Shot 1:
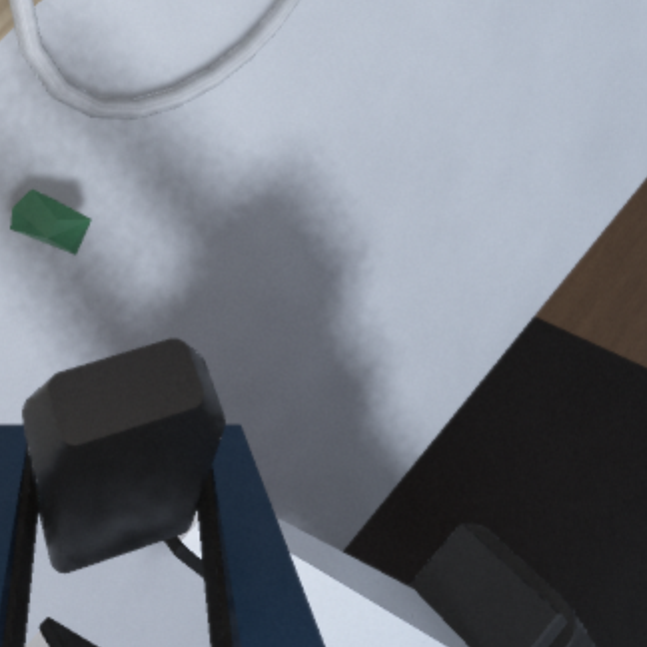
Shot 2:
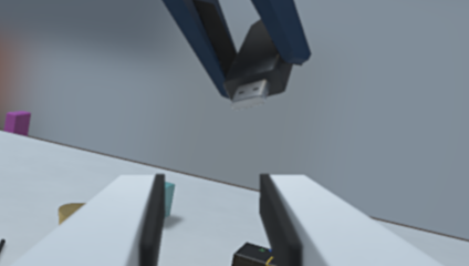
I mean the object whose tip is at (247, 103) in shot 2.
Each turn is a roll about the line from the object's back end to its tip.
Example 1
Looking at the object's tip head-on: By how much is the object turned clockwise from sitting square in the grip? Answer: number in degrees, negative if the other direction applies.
17
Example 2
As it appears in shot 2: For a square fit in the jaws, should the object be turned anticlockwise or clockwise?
anticlockwise
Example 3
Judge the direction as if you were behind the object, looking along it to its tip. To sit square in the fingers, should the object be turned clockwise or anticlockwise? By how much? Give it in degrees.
clockwise, 17°
